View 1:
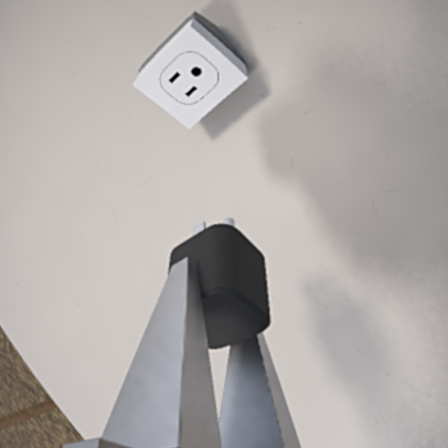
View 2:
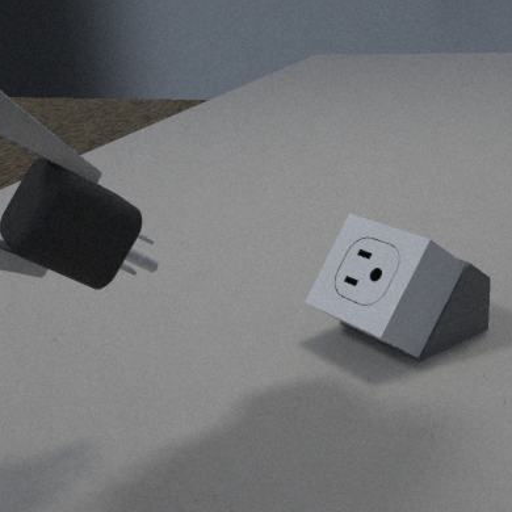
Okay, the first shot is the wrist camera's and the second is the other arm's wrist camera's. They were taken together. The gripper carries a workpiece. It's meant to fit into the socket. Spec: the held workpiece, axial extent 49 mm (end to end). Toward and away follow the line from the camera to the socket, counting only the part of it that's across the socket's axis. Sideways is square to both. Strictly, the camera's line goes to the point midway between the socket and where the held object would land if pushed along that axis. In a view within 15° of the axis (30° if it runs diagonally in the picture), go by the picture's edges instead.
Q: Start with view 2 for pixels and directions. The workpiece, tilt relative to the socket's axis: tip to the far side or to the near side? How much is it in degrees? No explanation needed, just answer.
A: 0.0 deg
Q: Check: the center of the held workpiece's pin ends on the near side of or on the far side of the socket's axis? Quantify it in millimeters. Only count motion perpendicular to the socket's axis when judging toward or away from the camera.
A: 11.2 mm to the far side
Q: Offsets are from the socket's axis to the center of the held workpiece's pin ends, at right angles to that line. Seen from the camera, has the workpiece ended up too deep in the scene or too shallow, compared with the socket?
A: Too deep
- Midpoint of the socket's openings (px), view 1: (189, 78)
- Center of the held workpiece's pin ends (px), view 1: (218, 227)
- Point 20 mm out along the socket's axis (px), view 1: (186, 90)
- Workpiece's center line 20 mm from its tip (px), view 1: (217, 261)
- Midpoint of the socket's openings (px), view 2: (366, 270)
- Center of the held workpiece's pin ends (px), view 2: (147, 260)
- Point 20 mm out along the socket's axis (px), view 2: (336, 252)
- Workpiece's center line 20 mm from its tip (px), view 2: (102, 239)
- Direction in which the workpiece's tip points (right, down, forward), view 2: [0.67, 0.35, 0.65]
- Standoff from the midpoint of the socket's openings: 89.7 mm
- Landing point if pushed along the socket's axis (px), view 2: (307, 338)
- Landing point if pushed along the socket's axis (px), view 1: (218, 131)
